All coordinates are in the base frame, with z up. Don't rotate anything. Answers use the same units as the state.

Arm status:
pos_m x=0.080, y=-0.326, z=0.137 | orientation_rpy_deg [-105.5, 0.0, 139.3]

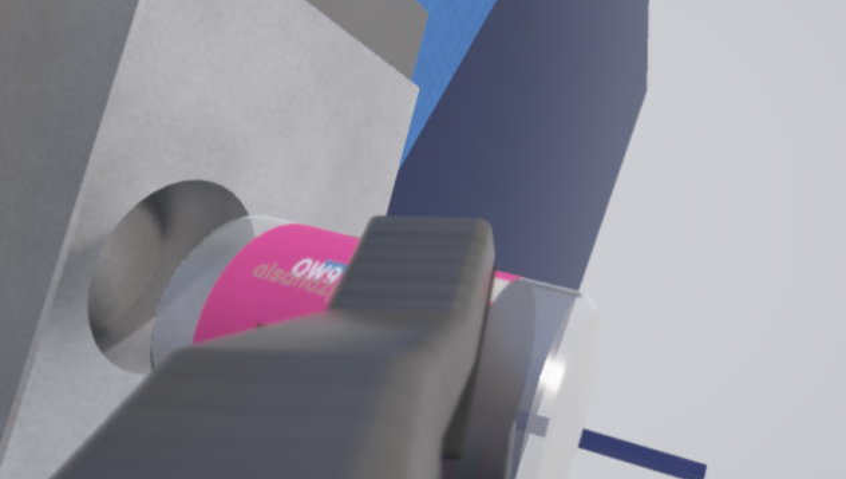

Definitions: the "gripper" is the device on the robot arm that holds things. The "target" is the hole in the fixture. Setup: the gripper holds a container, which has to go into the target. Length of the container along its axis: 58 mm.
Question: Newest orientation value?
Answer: [-105.5, 0.0, 139.3]
